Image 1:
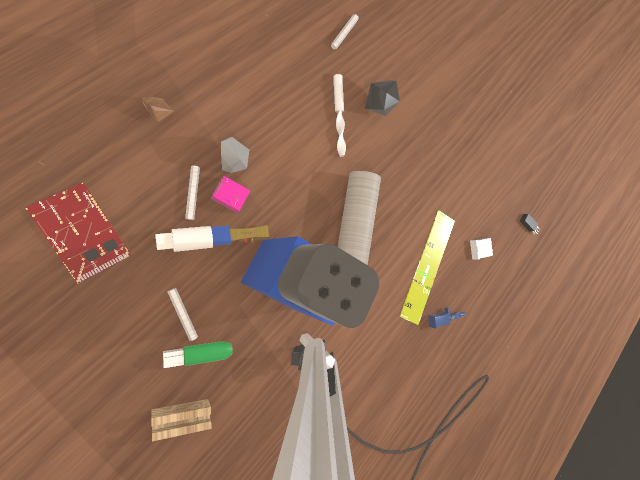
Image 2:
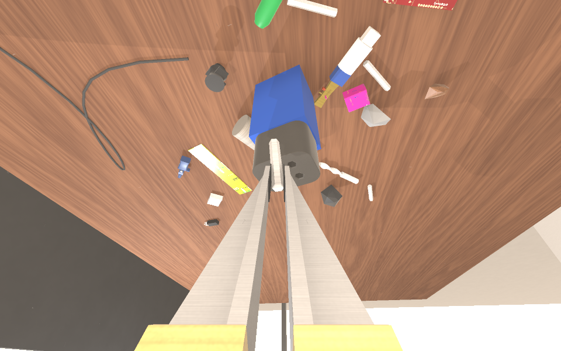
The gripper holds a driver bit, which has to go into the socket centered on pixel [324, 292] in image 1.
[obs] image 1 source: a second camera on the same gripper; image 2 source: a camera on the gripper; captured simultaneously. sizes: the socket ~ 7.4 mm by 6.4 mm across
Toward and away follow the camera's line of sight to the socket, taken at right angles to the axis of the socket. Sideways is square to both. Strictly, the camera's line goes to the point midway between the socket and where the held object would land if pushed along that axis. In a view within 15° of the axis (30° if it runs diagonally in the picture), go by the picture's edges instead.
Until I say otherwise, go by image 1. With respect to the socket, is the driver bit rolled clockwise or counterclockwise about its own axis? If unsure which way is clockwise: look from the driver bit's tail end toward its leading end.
Clockwise
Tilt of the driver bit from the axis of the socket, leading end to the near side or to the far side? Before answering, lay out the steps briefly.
Leading end at (305, 338)
30 mm back along its center line: (319, 353)
If it were straight, that would be at (327, 351)
The difference has a component of 6.9 px to the near side
At about 1.78 px/mm, that's 6.9 / 1.78 = 3.9 mm
Its tail end leans asin(3.9 / 30) = 7° that way, so its leading end points to the far side
Final answer: Far side
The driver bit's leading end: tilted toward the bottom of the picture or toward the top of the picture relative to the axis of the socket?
Up
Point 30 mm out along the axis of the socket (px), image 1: (348, 298)
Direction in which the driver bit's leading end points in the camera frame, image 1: [-0.27, 0.02, 0.96]
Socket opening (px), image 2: (292, 165)
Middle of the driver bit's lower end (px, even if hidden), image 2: (274, 142)
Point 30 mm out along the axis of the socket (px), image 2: (293, 196)
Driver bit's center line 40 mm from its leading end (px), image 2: (277, 182)
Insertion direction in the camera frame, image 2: [0.00, -0.77, 0.64]
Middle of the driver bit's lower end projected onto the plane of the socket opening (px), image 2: (274, 140)
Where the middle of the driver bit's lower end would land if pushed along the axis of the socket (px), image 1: (304, 338)
